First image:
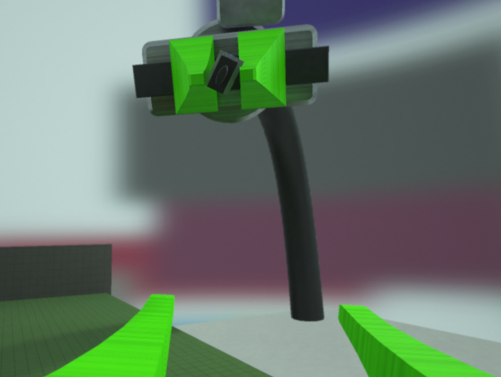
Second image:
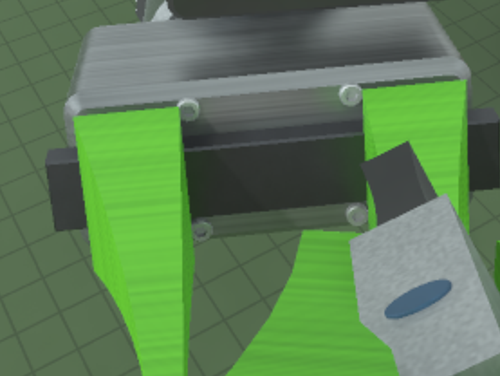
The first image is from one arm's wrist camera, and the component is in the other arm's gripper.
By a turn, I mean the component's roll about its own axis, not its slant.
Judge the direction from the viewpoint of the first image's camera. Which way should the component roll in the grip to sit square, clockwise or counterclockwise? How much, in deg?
counterclockwise, 30 degrees

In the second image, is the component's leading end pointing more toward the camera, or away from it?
away

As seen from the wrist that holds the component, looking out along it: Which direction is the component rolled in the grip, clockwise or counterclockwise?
counterclockwise

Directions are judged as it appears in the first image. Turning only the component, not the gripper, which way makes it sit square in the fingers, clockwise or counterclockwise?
counterclockwise
